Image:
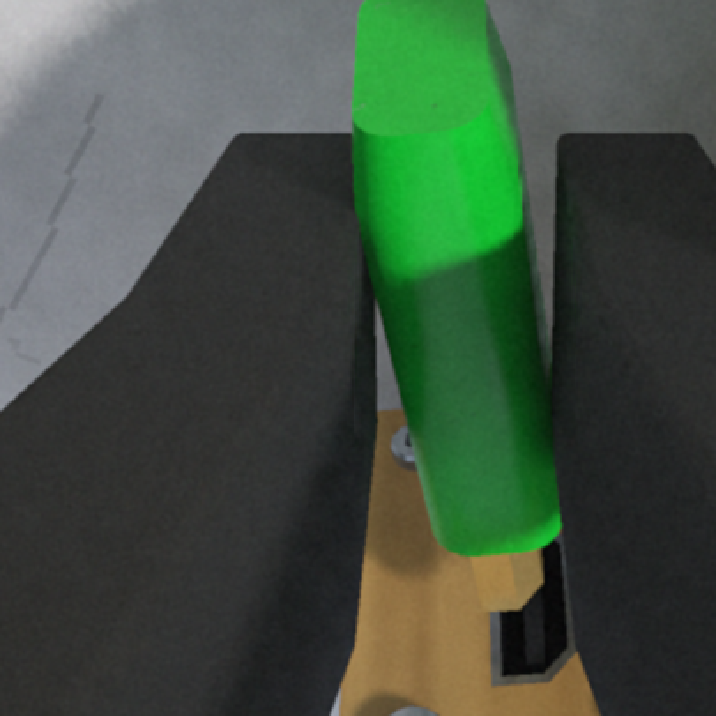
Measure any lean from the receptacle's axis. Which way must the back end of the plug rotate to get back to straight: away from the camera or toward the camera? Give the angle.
Away from the camera, 6.4°
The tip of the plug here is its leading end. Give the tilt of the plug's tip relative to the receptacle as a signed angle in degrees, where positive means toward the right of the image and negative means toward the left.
+2.2°
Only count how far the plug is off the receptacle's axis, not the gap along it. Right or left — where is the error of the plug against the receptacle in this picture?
Left
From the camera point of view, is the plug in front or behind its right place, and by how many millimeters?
Behind, 2.1 mm
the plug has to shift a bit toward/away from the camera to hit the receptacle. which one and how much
toward, 2.1 mm
